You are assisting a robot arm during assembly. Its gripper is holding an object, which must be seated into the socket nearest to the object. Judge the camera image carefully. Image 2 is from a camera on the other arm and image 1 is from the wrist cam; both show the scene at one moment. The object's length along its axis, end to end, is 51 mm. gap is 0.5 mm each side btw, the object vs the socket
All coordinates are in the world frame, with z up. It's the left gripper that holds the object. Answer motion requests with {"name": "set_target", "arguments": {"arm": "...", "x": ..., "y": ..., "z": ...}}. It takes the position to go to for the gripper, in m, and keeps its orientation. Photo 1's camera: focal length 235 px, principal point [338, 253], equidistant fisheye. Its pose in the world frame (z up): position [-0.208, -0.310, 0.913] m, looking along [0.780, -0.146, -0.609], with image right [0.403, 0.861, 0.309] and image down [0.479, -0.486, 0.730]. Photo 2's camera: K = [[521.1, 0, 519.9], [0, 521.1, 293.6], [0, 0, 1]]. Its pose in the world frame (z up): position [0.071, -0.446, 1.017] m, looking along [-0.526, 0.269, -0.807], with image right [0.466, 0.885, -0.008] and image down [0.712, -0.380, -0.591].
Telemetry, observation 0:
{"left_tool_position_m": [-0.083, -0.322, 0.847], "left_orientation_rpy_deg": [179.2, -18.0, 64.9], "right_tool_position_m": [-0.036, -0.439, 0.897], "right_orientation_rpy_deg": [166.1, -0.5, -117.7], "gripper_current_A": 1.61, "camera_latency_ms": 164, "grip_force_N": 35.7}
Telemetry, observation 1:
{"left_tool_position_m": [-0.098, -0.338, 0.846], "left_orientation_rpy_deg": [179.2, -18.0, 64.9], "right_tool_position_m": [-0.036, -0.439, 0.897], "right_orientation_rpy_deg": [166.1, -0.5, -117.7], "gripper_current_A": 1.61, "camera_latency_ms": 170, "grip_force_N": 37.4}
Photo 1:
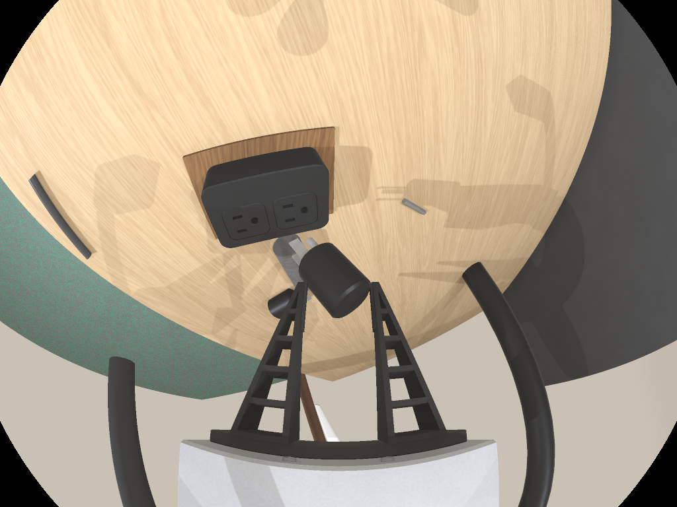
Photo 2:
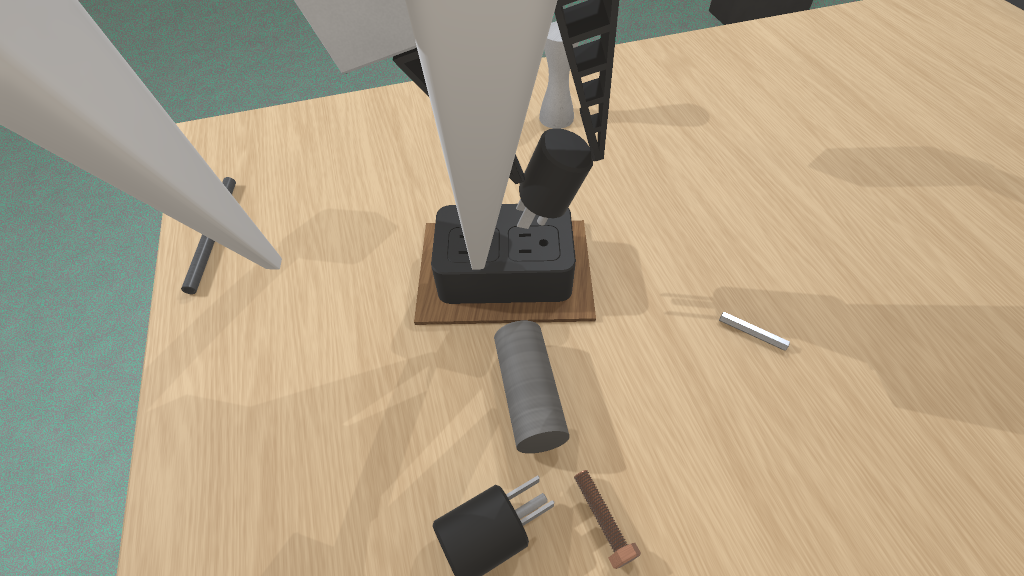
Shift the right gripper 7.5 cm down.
{"name": "set_target", "arguments": {"arm": "right", "x": -0.036, "y": -0.439, "z": 0.822}}

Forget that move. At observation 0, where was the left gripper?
[-0.083, -0.322, 0.847]

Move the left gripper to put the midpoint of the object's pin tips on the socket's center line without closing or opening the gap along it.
{"name": "set_target", "arguments": {"arm": "left", "x": -0.103, "y": -0.333, "z": 0.846}}
